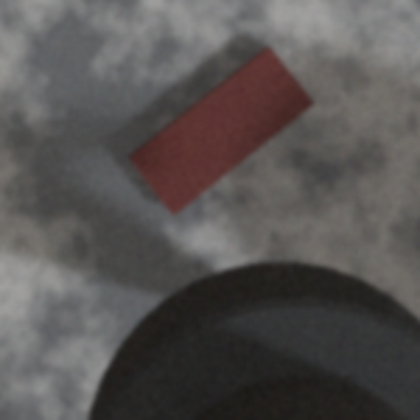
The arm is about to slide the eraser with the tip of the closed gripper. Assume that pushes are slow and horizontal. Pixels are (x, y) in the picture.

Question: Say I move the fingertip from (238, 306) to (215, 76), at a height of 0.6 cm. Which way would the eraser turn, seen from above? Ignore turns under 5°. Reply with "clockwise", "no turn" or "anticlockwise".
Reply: clockwise
